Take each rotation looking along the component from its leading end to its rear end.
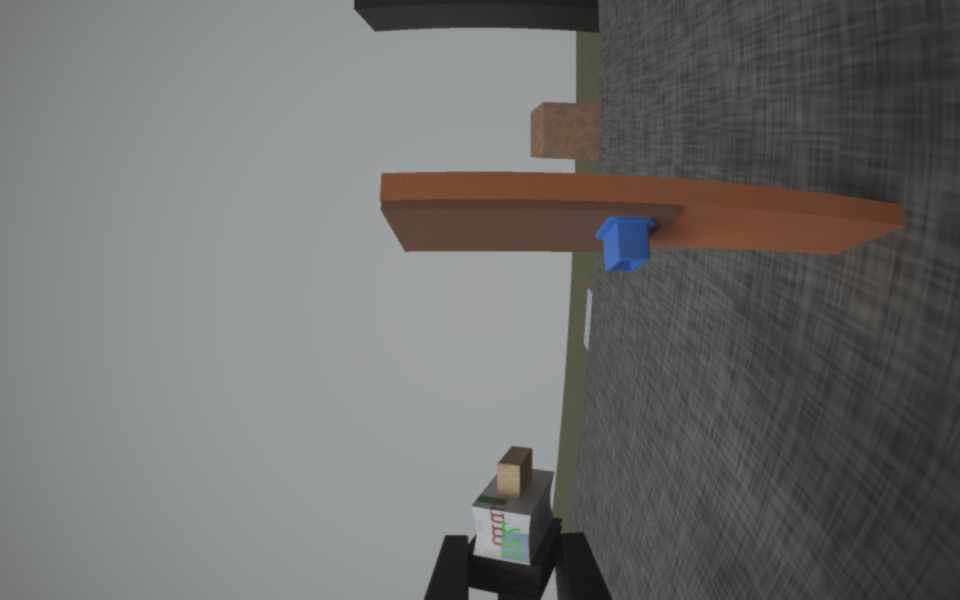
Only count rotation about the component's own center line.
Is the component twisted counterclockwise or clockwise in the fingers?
Clockwise

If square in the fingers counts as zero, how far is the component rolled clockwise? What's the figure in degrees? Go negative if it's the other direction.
21.5
